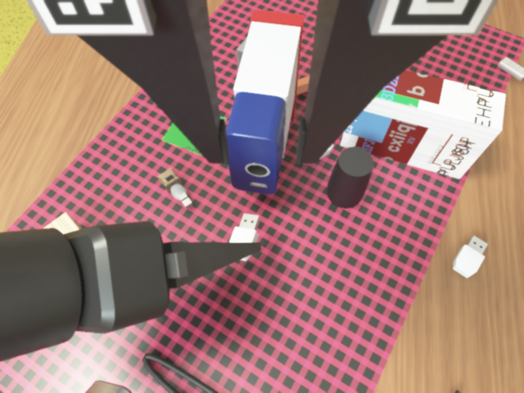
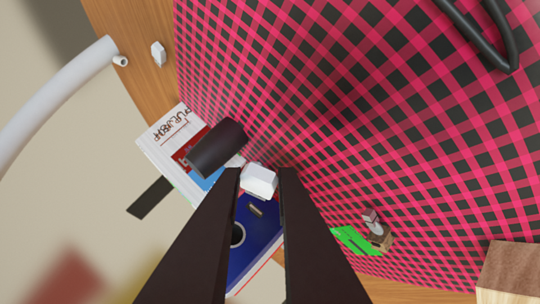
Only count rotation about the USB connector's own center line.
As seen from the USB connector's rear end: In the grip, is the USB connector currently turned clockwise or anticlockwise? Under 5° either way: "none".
Clockwise
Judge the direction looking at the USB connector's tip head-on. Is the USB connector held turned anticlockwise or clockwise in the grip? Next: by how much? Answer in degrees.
24° anticlockwise
